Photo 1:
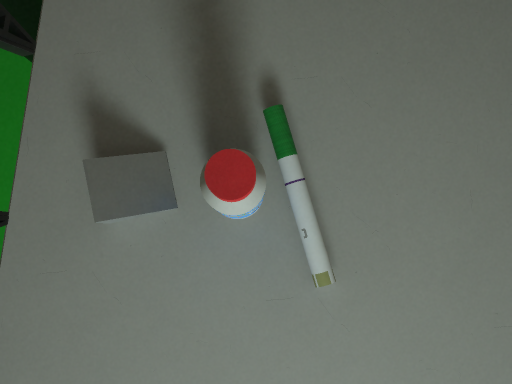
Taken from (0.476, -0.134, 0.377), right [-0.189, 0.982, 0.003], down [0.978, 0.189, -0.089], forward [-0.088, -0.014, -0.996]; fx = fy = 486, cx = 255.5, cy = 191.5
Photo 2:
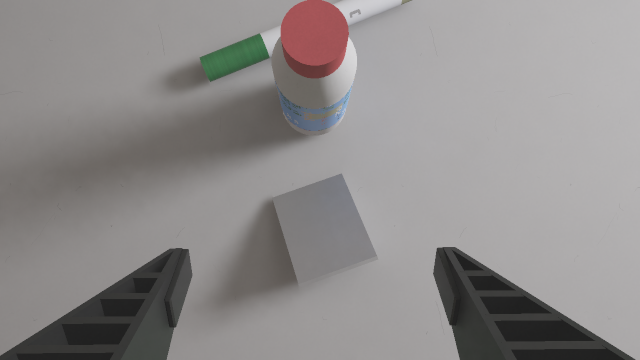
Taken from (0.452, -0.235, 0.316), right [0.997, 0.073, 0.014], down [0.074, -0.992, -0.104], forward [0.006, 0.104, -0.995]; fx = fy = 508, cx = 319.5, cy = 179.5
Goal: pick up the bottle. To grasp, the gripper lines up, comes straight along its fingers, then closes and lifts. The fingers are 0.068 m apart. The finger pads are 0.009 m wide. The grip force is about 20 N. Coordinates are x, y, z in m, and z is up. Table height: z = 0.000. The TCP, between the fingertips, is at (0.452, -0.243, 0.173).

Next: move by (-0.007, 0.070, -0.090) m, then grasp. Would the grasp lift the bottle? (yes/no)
no

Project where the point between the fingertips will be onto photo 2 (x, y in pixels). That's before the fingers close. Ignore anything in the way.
(309, 98)
